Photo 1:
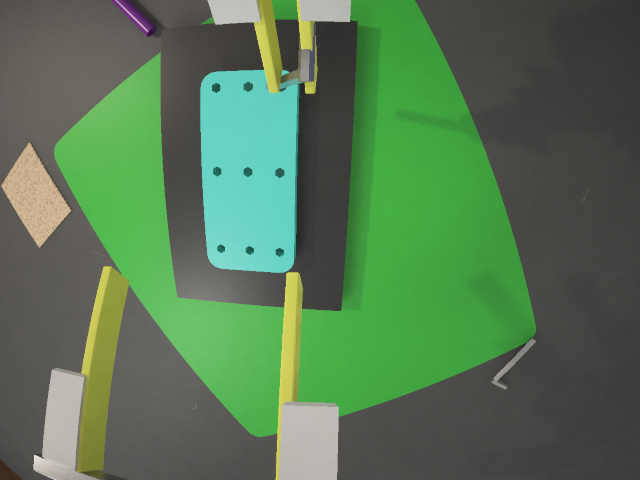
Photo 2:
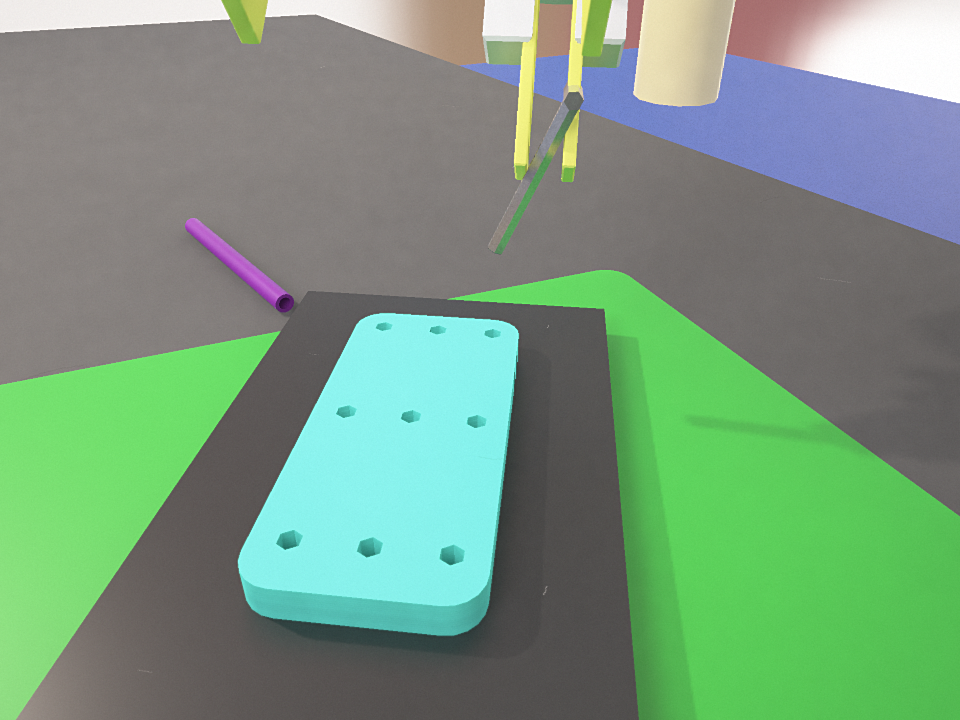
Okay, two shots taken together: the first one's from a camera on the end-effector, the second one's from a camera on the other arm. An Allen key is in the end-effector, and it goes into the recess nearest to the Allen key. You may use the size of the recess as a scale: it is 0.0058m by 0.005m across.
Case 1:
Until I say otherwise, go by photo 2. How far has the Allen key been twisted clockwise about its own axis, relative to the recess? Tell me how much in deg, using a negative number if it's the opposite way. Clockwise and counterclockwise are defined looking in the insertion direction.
0

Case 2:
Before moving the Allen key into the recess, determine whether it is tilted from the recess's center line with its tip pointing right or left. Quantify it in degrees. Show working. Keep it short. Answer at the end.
Tip at [494, 250]
50 mm back along its center line: [578, 90]
If it were straight, that would be at [498, 70]
The difference has a component of 80.5 px right
At about 3.87 px/mm, that's 80.5 / 3.87 = 20.8 mm
Its rear end leans asin(20.8 / 50) = 25° that way, so its tip points left
=> left, 25°

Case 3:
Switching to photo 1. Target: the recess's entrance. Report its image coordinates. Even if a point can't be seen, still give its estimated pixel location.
[281, 86]

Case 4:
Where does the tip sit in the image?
[270, 86]

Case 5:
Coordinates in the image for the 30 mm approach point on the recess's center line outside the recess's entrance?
[270, 83]

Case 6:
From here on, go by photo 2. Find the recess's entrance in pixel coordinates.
[492, 333]

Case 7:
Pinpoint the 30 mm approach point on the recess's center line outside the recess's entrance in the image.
[494, 246]

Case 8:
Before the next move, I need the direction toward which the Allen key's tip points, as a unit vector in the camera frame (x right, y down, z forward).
[-0.42, 0.76, 0.49]

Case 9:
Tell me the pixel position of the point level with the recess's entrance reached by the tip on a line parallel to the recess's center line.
[492, 335]

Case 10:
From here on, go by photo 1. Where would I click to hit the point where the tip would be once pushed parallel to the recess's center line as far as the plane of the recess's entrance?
[281, 88]

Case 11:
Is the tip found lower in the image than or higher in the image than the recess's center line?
lower
